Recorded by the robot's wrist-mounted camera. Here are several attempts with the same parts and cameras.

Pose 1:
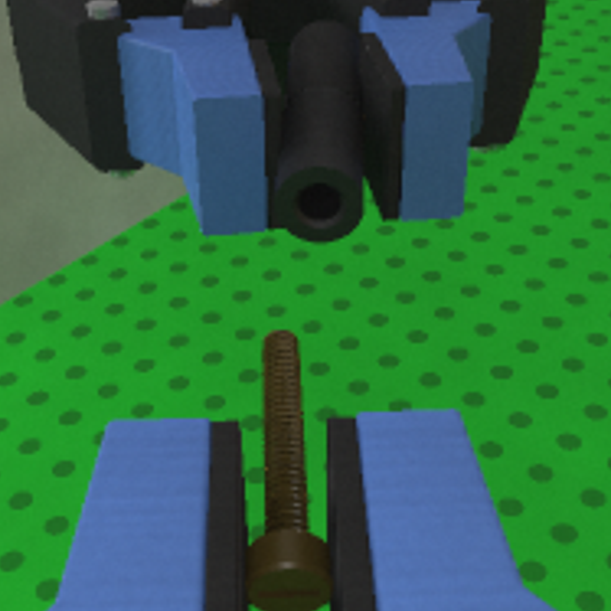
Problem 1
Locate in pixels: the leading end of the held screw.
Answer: x=280, y=342
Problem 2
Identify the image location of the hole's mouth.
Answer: x=319, y=206
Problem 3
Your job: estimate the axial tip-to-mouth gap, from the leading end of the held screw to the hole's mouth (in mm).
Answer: 25.9

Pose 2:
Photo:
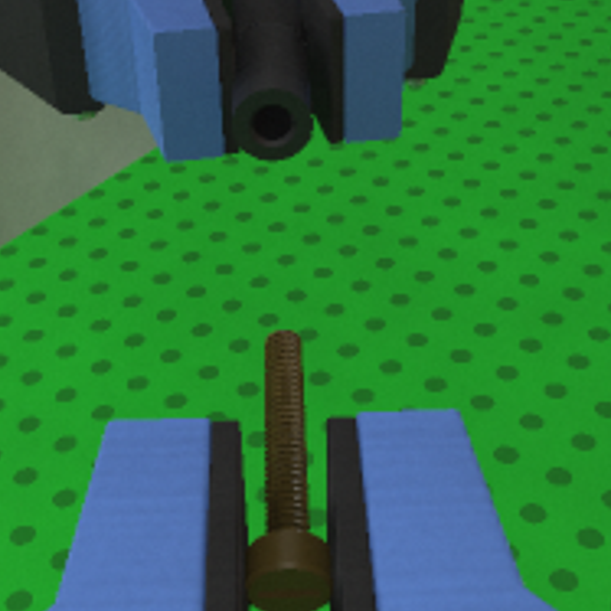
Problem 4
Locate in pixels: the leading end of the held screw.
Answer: x=283, y=342
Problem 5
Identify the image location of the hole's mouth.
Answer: x=272, y=126
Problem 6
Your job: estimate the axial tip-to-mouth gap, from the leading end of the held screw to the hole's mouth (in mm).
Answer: 44.6

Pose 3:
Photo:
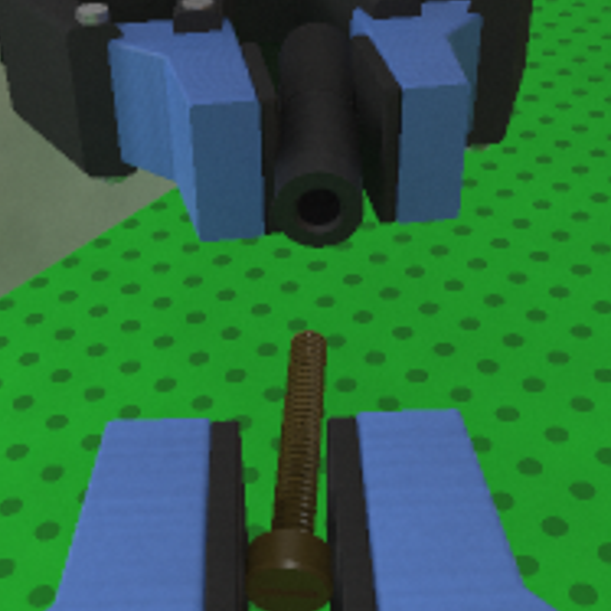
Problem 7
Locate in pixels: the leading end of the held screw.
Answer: x=309, y=343
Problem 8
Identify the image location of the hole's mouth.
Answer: x=318, y=210
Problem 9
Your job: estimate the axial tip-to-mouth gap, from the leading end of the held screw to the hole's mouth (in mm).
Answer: 25.0

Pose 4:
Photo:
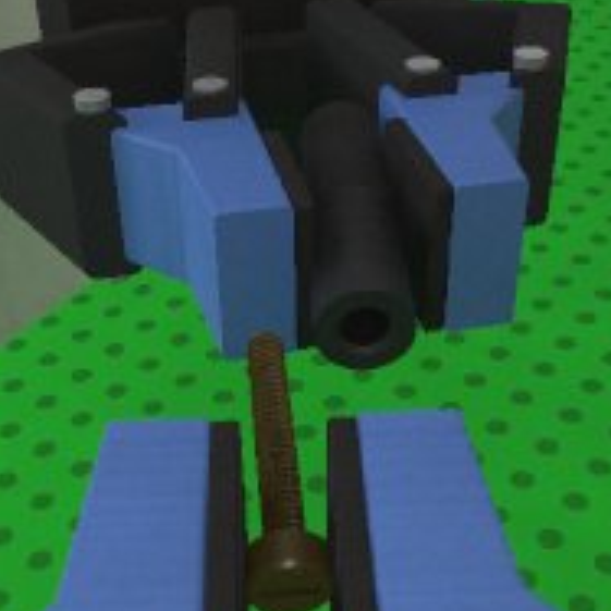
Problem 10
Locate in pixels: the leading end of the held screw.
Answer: x=264, y=345
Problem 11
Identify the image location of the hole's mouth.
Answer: x=365, y=331
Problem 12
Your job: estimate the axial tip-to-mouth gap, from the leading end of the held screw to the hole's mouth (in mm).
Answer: 2.4
